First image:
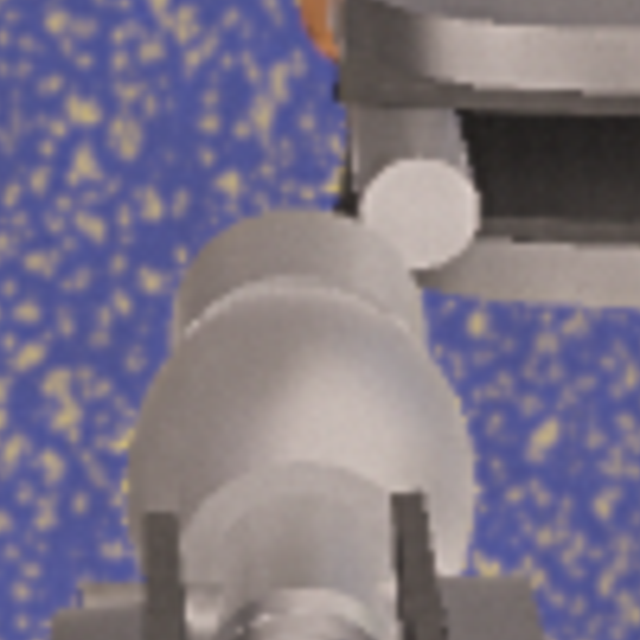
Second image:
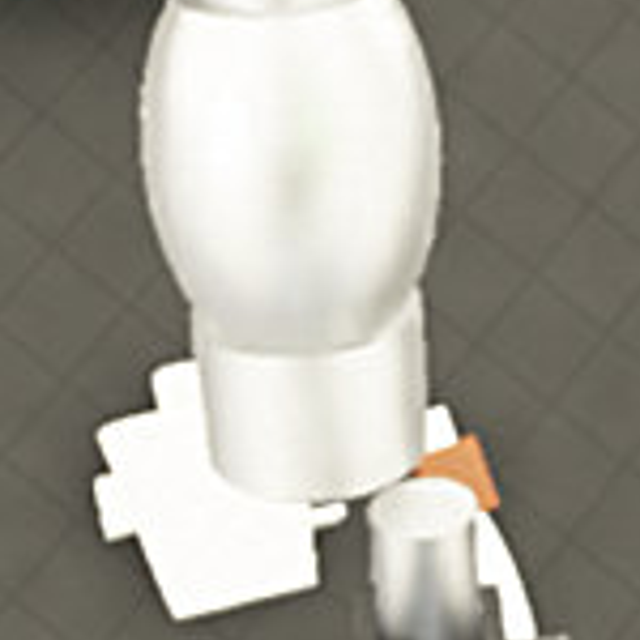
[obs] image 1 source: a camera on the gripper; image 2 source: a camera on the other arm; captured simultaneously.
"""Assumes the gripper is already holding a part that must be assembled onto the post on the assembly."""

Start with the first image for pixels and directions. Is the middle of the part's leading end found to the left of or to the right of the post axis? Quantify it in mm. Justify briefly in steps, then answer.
Leading end at [297, 324], post at [419, 213]
Gap along the axis ≈ 0.6 mm
Pushed straight on, it lands at [297, 319]
Its miss has a component of 136.9 px to the left
Scale that way ≈ 17.83 px/mm
Offset = 136.9 / 17.83 = 7.7 mm
Answer: 7.7 mm left
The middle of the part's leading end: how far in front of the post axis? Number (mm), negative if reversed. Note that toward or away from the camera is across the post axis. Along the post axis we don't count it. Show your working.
The first image: leading end at [297, 324], post at [419, 213]
The second image: leading end at [318, 448], post at [422, 507]
Let g be the gap along the axis, d the offset away from the first image's camera, and s the offset to the right in the first image
s ≈ -7.7 mm
In the first image it looks 4.7 mm out along the axis: 0.37 g + 0.93 d + 0.05 s = 4.7
In the second image it looks 4.2 mm out along the axis: 0.84 g - 0.08 d - 0.54 s = 4.2
Solving: g = 0.5 mm, d = 5.2 mm
Answer: -5.2
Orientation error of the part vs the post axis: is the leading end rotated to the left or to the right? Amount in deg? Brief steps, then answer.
Leading end at [297, 324]
30 mm back along its center line: [301, 570]
If it were straight, that would be at [322, 569]
The difference has a component of 20.5 px to the left
At about 20.86 px/mm, that's 20.5 / 20.86 = 1.0 mm
Its tail end leans asin(1.0 / 30) = 2° that way, so its leading end points to the right
Answer: 2 degrees right
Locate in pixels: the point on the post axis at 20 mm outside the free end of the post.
[448, 357]
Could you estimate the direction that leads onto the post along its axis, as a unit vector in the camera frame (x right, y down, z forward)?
[-0.05, -0.34, 0.94]
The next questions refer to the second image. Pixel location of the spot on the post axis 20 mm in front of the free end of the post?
[403, 213]
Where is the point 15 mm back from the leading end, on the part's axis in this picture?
[299, 233]
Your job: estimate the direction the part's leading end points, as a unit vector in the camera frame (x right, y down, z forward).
[0.05, 0.89, 0.45]
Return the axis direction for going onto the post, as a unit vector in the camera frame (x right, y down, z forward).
[0.05, 0.88, 0.48]
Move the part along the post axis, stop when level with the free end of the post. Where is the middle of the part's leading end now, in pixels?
[319, 456]
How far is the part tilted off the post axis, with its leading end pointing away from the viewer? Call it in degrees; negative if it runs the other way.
-2
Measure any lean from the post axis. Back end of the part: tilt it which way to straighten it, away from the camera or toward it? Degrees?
Toward the camera, 2°
